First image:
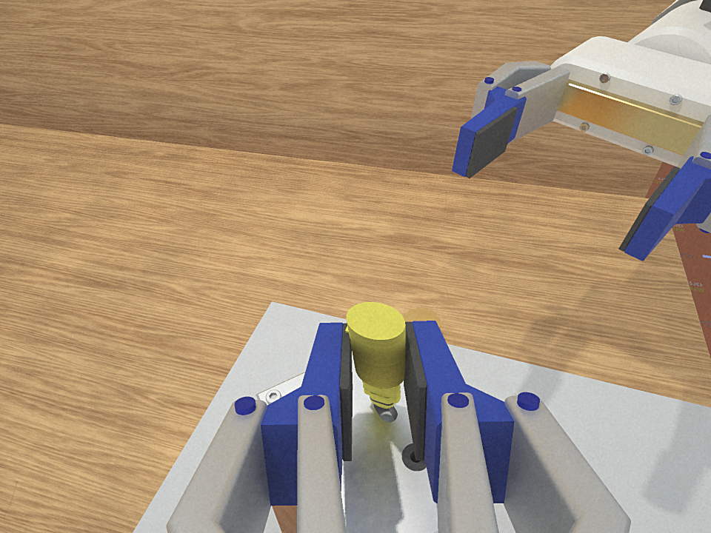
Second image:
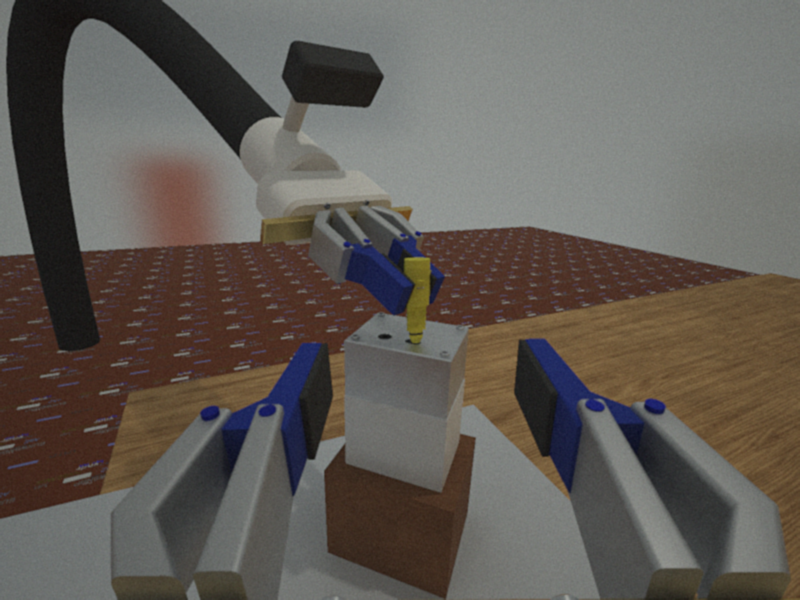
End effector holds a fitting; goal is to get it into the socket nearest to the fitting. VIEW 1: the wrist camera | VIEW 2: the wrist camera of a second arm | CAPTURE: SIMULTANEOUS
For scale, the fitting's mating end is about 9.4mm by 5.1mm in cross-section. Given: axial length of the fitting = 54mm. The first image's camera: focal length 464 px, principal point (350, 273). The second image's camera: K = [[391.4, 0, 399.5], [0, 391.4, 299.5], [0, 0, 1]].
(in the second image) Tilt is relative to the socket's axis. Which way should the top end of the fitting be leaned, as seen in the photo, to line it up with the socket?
Right
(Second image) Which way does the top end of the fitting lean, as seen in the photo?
Left
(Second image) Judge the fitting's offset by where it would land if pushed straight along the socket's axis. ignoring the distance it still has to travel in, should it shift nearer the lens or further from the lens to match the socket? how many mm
further from the lens, 0.8 mm
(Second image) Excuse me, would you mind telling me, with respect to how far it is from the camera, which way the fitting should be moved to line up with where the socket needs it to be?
Farther from the camera
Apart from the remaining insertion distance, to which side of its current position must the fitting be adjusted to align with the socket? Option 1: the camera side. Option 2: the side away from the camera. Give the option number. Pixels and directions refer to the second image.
2
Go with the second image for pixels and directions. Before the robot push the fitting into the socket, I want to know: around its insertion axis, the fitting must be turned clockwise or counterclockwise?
Clockwise
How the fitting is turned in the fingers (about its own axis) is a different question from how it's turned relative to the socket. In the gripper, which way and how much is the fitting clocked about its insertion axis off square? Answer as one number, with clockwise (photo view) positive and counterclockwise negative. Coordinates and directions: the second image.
21°
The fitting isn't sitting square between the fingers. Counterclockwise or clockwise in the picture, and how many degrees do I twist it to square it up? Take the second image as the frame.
Counterclockwise, 21°
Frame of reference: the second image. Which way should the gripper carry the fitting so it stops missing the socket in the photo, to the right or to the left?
It should carry it to the left.
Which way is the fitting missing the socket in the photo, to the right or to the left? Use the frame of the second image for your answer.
It's missing it to the right.
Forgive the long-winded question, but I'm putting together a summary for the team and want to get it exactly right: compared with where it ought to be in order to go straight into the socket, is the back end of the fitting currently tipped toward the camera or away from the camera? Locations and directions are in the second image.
Away
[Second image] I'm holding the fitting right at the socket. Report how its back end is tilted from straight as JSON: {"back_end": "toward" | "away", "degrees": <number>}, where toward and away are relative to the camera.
{"back_end": "away", "degrees": 5}
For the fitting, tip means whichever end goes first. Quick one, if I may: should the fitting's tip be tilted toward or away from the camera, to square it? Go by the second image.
Away
